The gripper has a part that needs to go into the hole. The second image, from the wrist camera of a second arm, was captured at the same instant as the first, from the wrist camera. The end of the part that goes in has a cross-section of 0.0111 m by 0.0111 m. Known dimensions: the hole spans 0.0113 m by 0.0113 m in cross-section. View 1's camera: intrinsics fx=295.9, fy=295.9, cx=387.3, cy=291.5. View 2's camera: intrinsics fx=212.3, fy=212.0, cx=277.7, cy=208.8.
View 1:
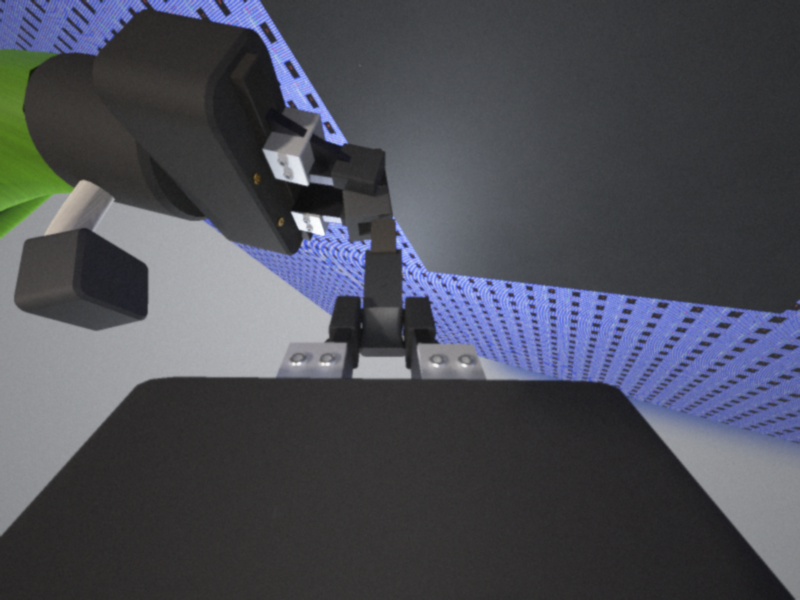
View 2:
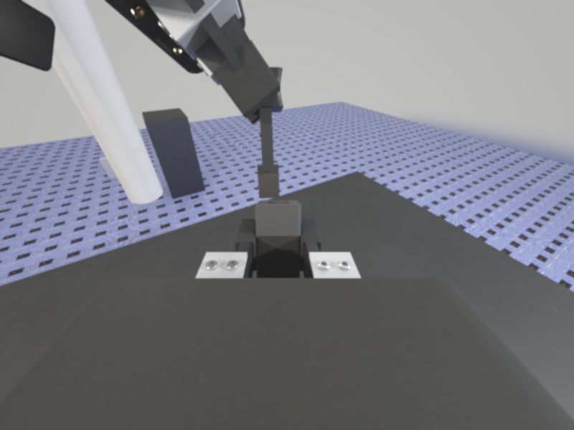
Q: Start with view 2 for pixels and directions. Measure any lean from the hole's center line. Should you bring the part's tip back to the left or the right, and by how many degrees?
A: The left, 2°
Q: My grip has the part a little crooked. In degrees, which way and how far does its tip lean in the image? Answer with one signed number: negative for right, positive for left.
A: -2°
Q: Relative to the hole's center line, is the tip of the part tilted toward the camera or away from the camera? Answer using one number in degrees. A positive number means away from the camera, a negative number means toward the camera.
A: 8
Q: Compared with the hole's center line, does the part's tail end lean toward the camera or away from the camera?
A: Toward
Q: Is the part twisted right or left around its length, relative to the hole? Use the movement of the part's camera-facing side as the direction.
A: Right
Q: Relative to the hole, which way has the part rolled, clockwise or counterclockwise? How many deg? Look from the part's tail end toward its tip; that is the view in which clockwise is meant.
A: 4° counterclockwise
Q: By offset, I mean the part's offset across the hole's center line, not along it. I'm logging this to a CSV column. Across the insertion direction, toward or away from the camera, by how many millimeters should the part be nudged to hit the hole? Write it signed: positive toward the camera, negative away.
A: 6.8
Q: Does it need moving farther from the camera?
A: No.
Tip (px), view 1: [384, 226]
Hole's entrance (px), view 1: [370, 228]
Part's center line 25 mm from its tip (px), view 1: [383, 272]
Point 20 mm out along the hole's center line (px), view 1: [374, 264]
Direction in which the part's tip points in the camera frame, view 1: [0.01, -0.92, 0.39]
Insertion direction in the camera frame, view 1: [-0.13, -0.92, 0.36]
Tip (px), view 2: [269, 196]
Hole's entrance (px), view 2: [278, 202]
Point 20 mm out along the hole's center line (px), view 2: [278, 164]
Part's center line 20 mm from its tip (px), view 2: [267, 159]
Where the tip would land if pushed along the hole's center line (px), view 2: [269, 201]
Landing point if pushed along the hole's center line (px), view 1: [383, 221]
